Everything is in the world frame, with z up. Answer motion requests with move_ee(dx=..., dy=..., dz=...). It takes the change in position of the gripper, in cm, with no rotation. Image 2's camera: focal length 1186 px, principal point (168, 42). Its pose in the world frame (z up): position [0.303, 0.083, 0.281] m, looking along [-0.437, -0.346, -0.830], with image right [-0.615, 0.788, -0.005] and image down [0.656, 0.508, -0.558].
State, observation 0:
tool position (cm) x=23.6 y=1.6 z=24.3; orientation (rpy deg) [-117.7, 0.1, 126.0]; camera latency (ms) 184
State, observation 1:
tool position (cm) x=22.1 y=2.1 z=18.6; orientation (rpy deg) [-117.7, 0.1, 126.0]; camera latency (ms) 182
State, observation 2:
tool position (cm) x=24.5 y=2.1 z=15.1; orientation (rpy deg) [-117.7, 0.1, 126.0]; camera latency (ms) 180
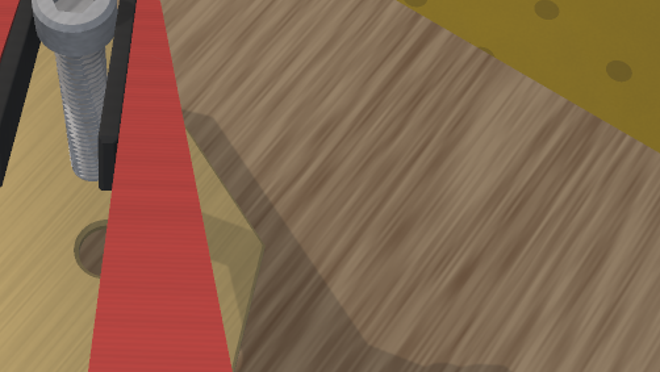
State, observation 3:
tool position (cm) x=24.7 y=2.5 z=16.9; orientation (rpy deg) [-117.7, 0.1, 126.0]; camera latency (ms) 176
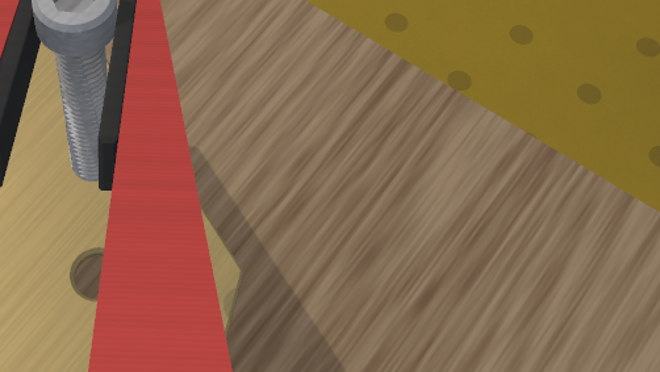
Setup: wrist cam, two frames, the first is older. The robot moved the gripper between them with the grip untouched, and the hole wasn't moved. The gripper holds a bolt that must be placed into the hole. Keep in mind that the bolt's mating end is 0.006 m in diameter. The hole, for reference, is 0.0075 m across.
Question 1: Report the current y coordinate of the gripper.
2.5 cm
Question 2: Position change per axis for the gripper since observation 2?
x=0.2 y=0.4 z=1.8
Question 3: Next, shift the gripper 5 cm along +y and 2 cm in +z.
move_ee(dx=0.0, dy=5.0, dz=2.0)
